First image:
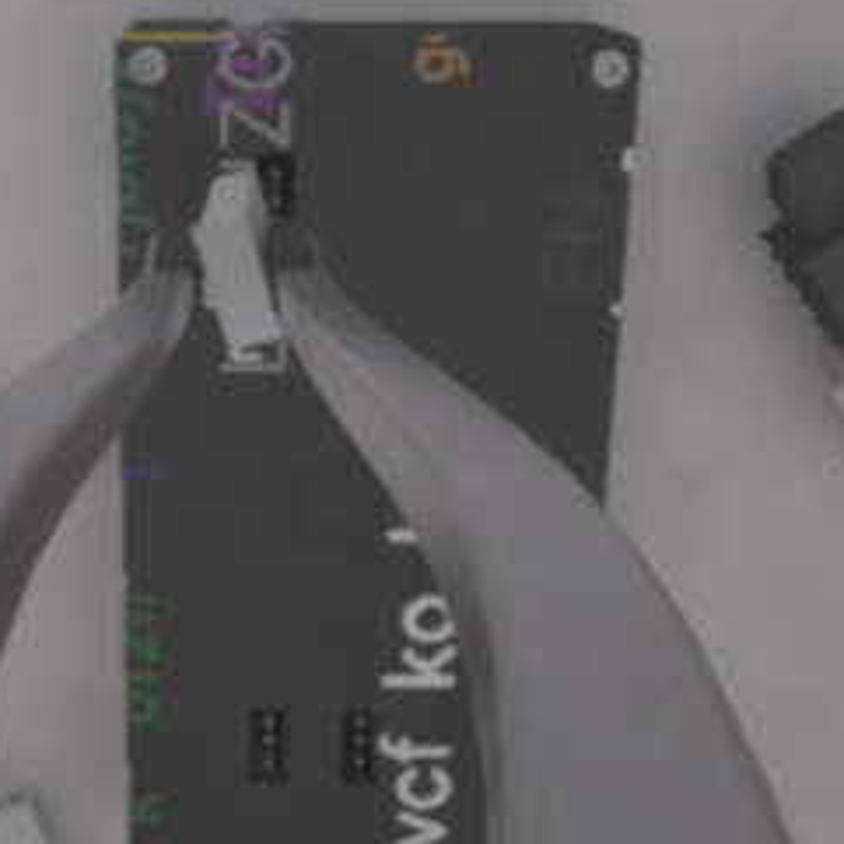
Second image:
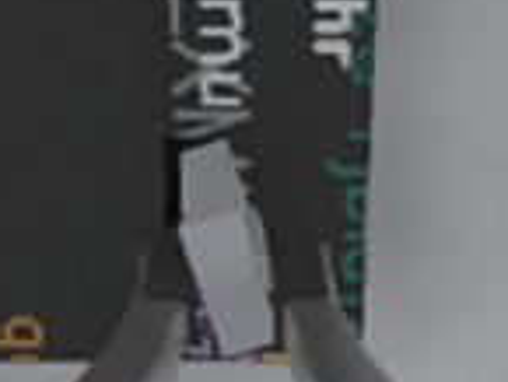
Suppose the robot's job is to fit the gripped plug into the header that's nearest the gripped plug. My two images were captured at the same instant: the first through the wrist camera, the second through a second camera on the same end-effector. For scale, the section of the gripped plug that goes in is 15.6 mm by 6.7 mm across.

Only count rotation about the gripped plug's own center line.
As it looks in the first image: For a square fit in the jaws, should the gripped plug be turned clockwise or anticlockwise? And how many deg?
clockwise, 17 degrees
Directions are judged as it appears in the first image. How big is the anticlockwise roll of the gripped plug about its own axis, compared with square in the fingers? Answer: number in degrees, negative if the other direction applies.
17
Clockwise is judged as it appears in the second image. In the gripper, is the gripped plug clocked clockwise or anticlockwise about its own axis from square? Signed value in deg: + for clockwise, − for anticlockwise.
-17
